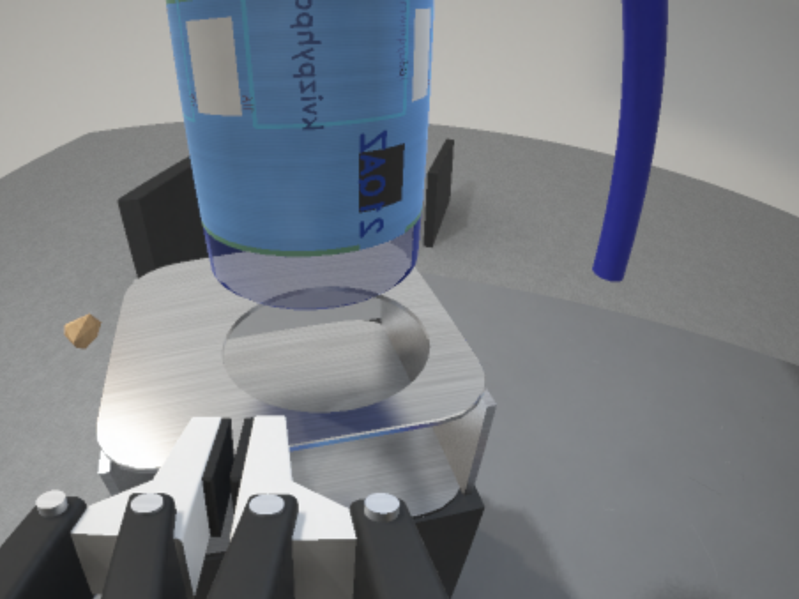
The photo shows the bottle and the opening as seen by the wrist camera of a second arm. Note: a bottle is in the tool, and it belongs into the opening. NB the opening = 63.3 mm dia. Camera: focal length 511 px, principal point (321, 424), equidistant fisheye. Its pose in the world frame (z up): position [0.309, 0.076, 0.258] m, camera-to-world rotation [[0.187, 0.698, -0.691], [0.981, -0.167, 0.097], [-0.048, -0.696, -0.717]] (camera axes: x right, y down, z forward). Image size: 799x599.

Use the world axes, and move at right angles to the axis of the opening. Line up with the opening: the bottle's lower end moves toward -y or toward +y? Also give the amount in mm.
+y, 2.5 mm
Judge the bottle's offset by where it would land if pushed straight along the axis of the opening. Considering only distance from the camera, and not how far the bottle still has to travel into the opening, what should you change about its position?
Move it farther from the camera
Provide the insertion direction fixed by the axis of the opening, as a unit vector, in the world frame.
[0.00, 0.00, -1.00]
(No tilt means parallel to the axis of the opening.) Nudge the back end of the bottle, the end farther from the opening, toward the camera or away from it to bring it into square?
Away from it
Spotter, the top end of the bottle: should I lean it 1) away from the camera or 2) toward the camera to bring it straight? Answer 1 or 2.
1
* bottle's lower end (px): (313, 253)
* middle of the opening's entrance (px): (325, 339)
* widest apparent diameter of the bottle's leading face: 189 px
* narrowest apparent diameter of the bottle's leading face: 97 px
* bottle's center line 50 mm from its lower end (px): (303, 62)
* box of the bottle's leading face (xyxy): [219, 212, 409, 309]
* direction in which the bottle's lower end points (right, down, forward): [0.04, 0.64, 0.76]
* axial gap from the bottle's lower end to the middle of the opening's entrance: 31.5 mm
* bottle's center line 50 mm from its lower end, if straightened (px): (301, 61)
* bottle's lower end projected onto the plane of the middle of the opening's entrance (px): (319, 348)
